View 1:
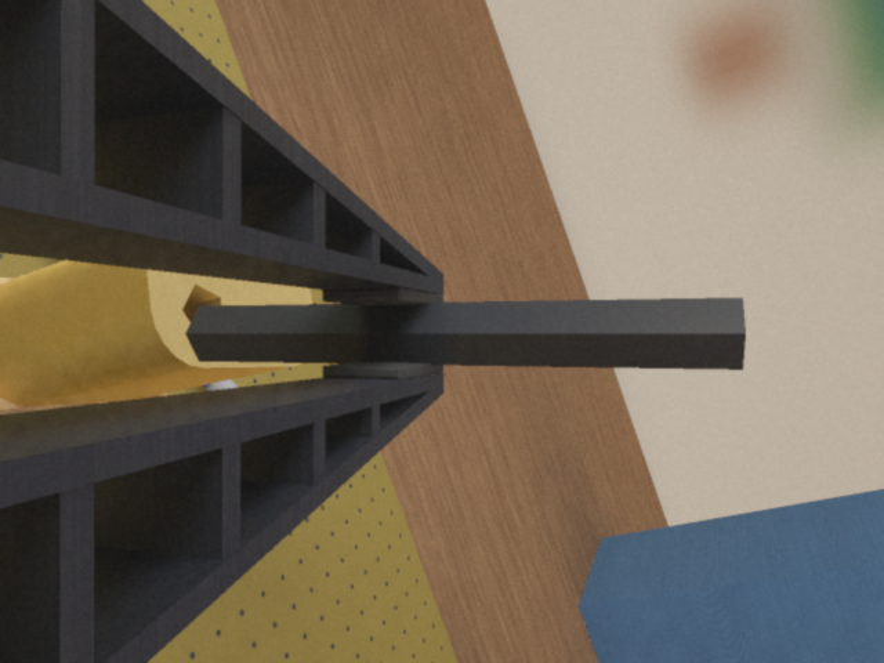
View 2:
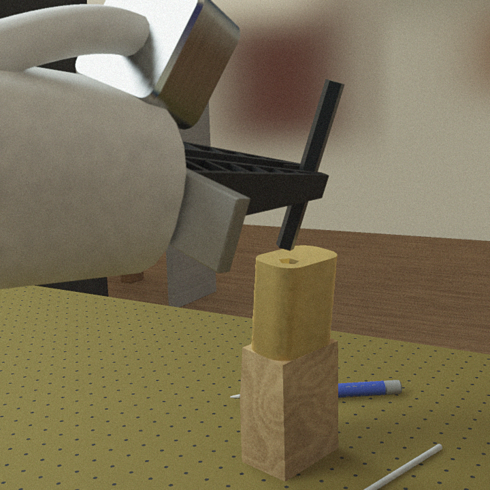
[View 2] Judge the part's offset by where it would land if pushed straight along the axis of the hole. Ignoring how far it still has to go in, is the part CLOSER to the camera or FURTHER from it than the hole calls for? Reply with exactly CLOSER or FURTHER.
CLOSER
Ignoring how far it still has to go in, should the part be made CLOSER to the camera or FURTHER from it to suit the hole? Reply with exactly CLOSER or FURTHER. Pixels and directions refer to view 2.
FURTHER
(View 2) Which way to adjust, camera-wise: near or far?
Far.
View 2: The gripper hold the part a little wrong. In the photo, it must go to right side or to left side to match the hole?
Right side
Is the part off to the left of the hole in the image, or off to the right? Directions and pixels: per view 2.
It's off to the left.
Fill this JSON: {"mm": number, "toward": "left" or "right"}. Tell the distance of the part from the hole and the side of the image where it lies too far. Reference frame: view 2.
{"mm": 2.4, "toward": "left"}
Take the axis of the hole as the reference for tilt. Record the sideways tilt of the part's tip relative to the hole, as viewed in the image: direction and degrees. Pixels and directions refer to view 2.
Left, 13°
